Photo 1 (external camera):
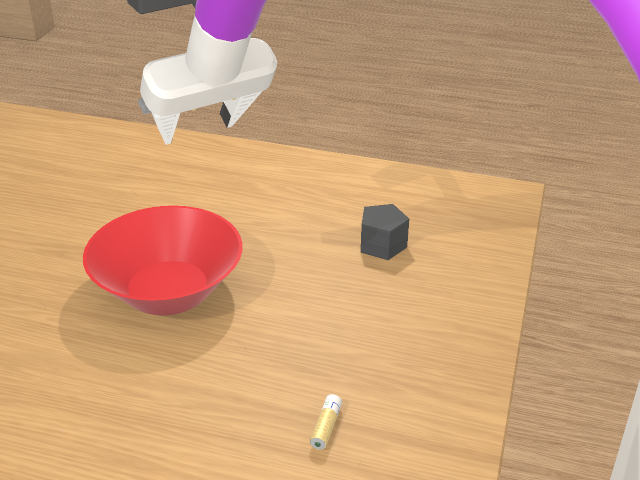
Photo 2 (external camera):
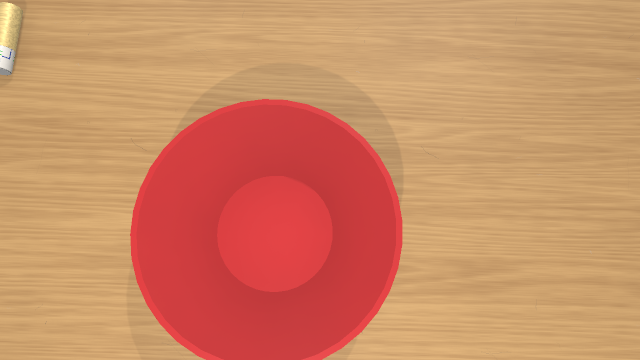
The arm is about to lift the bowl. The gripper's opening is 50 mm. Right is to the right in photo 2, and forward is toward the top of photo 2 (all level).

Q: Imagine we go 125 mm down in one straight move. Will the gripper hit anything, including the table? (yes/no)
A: no
